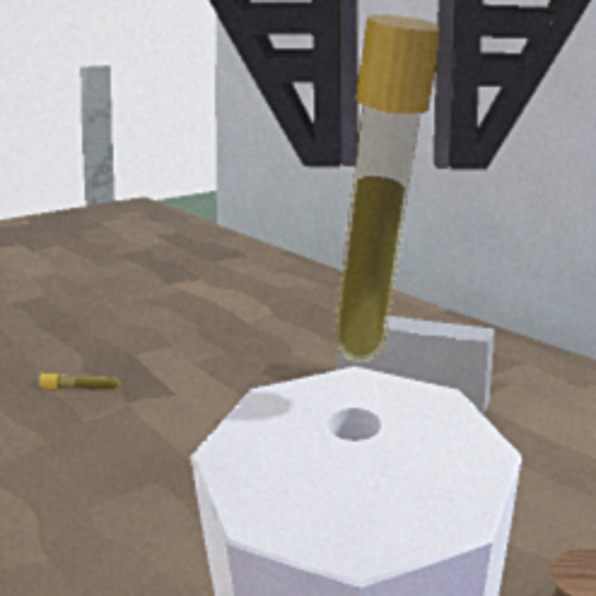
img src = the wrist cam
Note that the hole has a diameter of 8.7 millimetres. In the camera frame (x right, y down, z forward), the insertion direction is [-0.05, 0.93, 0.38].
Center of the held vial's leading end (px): [357, 356]
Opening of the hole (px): [354, 424]
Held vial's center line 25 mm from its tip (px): [376, 213]
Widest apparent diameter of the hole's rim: 54 px
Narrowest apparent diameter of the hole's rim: 33 px
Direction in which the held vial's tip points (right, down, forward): [-0.15, 0.91, 0.38]
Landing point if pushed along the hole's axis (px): [356, 404]

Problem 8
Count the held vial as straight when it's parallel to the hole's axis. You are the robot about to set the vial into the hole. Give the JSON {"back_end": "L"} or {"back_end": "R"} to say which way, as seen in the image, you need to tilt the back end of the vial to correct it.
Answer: {"back_end": "L"}

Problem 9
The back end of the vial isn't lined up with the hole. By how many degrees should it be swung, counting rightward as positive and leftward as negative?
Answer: -6°

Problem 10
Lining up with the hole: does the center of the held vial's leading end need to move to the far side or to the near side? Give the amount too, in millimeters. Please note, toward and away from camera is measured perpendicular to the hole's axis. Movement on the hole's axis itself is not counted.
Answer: 5.2 mm to the near side

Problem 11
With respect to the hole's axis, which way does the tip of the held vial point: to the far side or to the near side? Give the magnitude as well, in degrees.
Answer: 1 degree to the far side
